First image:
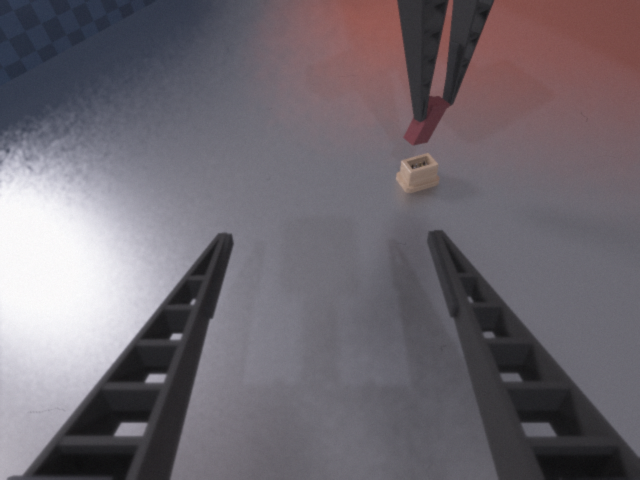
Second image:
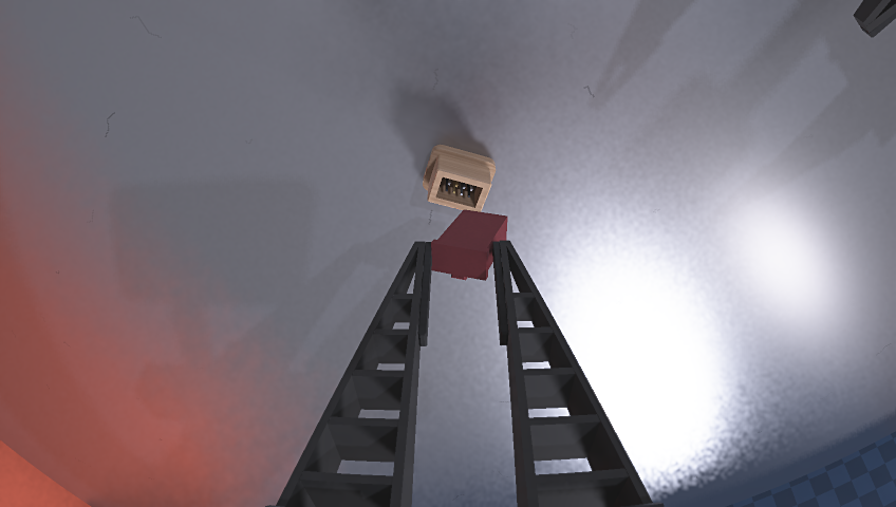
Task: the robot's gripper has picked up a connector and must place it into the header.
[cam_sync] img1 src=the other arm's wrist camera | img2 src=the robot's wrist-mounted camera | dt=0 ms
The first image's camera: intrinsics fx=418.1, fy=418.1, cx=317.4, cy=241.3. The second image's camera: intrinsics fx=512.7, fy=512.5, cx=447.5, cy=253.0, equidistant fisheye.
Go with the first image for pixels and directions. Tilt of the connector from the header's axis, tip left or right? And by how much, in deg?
Left, 19.5°
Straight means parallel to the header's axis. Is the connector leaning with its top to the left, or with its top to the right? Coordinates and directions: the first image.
Top to the right
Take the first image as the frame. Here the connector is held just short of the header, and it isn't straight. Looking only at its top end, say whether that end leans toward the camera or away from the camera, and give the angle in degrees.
Away from the camera, 9.6°
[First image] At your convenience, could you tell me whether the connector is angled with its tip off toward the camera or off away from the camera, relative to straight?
Toward
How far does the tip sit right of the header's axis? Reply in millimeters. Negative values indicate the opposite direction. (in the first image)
-4.1
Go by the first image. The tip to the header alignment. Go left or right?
Right
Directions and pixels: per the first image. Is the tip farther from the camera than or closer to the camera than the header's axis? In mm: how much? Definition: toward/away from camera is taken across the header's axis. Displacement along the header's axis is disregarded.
Closer, 6.1 mm
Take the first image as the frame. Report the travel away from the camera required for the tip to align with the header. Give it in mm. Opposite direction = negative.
6.1
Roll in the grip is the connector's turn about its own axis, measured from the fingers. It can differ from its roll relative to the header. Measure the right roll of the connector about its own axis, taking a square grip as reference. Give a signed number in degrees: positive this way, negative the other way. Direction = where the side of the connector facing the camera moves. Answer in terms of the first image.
-1.6
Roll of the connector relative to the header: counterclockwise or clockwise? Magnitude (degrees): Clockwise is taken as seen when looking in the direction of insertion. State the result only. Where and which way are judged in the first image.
Counterclockwise, 18.3°
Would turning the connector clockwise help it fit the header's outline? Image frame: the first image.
Yes.
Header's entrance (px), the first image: x=419, y=162
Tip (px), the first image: x=415, y=140
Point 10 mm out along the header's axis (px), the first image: x=421, y=148
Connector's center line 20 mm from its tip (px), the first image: x=433, y=107
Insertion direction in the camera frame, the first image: [0.07, 0.65, 0.75]
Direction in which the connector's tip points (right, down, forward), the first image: [-0.30, 0.68, 0.67]
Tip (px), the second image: x=485, y=224
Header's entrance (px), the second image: x=459, y=192
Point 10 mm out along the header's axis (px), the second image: x=459, y=209
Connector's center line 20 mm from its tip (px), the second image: x=462, y=255
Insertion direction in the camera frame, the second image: [0.01, -0.61, 0.79]
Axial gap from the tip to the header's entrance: 19.1 mm
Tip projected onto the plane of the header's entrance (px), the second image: x=482, y=190
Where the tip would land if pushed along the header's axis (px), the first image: x=411, y=168
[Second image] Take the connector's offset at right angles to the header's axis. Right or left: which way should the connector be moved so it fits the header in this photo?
left
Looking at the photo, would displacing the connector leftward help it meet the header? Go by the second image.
Yes
